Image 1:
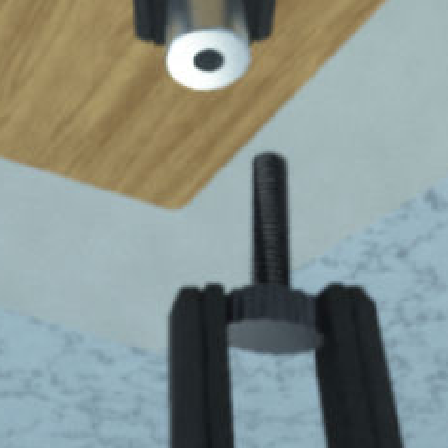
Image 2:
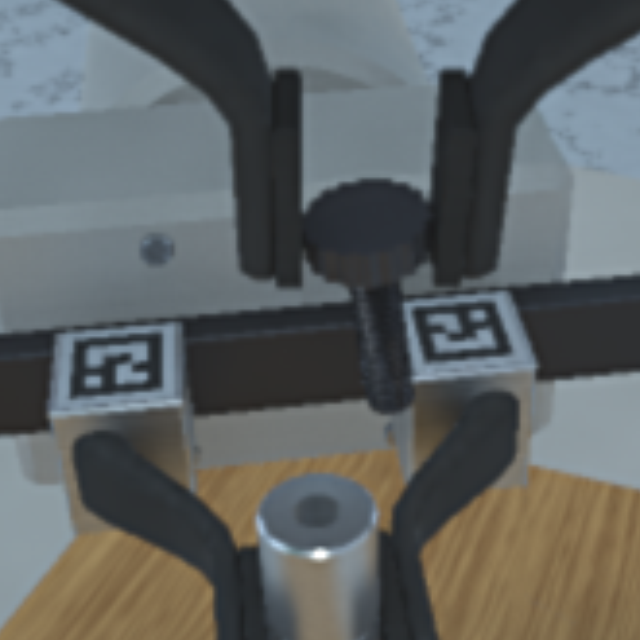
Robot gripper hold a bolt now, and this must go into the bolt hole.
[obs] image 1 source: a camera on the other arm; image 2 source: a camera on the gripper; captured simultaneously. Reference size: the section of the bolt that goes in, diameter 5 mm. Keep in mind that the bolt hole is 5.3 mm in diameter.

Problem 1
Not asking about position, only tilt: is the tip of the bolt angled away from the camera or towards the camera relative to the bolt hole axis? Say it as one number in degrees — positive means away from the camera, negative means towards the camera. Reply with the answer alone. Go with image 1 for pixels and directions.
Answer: -5
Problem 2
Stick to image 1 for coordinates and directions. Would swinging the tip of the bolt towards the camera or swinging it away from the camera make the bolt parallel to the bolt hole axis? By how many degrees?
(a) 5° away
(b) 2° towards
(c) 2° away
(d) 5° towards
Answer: a
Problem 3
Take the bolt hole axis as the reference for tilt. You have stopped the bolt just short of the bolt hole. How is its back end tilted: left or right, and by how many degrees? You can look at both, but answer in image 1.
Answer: Left, 7°
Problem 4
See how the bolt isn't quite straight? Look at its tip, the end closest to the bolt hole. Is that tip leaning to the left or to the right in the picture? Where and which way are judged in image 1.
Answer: Right
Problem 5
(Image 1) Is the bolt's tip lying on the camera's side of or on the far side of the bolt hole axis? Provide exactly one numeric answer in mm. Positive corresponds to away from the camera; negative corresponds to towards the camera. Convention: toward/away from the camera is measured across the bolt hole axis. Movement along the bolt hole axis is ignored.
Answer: 4.3
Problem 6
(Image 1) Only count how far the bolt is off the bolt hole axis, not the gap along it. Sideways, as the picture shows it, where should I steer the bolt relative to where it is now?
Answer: Further left
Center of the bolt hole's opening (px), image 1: (208, 60)
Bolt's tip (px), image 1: (269, 161)
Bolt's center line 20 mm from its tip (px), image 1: (270, 312)
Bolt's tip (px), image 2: (390, 399)
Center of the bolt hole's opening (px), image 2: (317, 510)
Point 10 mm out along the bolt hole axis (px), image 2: (312, 438)
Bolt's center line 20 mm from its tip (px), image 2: (368, 240)
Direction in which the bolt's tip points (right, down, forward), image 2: [0.12, 0.80, 0.59]
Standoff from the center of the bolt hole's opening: 16.7 mm
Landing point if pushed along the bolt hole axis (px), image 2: (393, 523)
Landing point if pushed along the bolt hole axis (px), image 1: (256, 75)
